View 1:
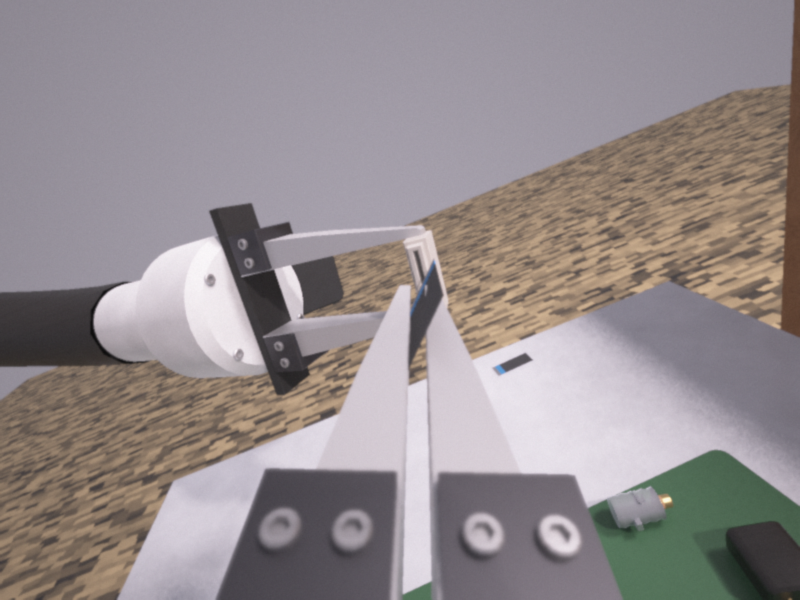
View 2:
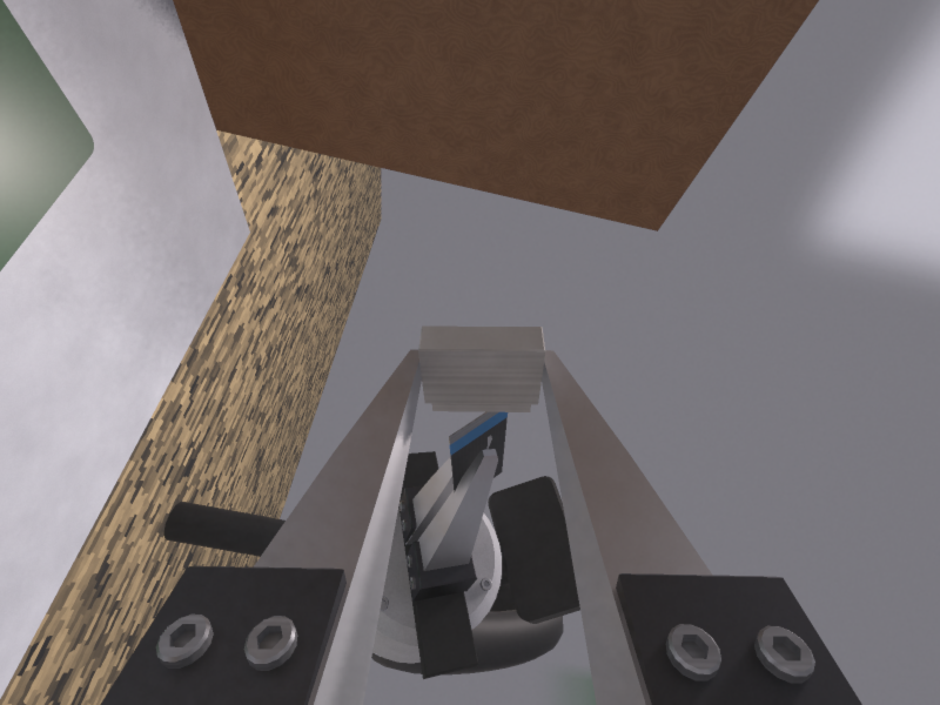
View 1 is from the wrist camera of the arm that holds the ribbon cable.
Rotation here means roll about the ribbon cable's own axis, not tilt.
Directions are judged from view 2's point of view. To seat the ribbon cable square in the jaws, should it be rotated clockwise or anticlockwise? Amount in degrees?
clockwise, 24°
